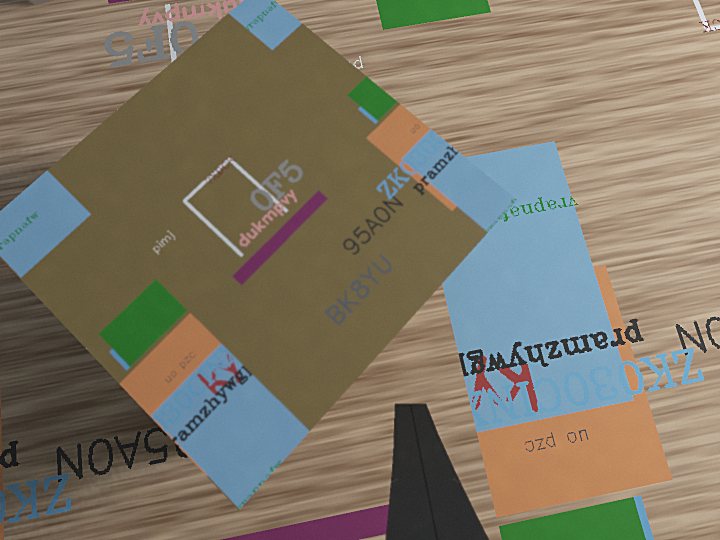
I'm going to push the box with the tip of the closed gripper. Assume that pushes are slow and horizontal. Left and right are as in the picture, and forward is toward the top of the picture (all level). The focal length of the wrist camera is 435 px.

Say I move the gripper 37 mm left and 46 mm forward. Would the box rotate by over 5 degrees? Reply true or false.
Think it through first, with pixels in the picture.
The push goes from (409, 416) to (290, 266).
In the picture, it goes mostly up.
The center of mass is at (281, 258). Projected to the push's height, it's at (277, 253).
The push's line passes through the center of mass.
Pushing up, through the center of mass, slides it with almost no turn.
Answer: false

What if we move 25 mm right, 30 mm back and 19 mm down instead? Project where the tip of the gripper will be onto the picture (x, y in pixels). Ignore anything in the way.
(480, 503)

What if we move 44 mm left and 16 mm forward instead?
(262, 361)

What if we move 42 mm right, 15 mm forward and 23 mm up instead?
(582, 364)

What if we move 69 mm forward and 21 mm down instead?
(398, 218)
